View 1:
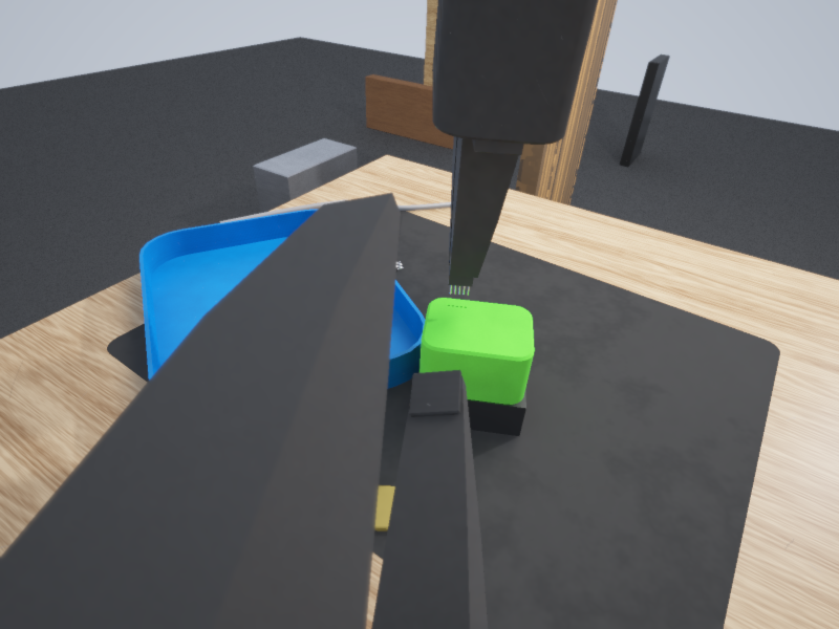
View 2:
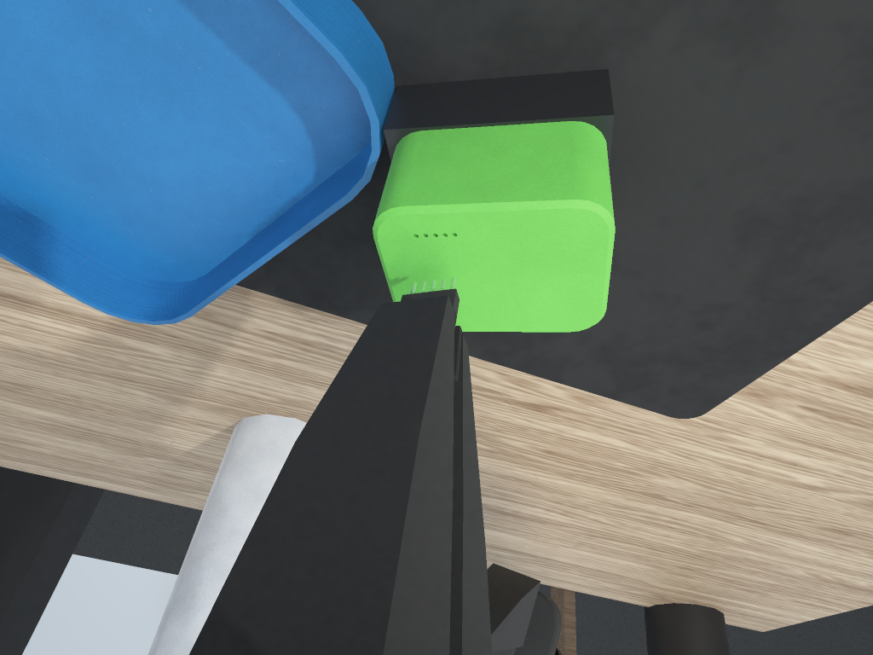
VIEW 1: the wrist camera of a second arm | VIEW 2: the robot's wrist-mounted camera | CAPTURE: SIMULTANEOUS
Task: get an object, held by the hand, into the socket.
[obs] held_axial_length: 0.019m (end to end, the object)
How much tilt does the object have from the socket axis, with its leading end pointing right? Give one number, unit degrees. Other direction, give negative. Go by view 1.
-0.8
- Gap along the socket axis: 12.1 mm

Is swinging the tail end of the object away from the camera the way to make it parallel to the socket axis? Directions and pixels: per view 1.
No

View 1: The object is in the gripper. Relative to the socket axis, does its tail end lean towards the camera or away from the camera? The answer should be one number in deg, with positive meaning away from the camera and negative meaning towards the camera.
8.0
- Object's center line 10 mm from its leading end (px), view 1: (461, 278)
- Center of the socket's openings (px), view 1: (456, 306)
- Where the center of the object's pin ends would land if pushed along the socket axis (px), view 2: (439, 248)
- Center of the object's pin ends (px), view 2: (434, 281)

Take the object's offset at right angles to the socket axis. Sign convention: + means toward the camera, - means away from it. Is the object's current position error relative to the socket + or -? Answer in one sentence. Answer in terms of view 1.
The error is +.

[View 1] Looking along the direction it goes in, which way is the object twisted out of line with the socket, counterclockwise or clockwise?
It's twisted 7.0° counterclockwise out of line.

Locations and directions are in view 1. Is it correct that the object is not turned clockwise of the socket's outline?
Yes
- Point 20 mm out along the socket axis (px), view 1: (459, 278)
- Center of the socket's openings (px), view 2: (435, 236)
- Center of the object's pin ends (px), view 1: (459, 294)
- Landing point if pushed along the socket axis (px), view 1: (457, 310)
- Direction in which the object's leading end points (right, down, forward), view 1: [-0.07, 0.87, 0.49]
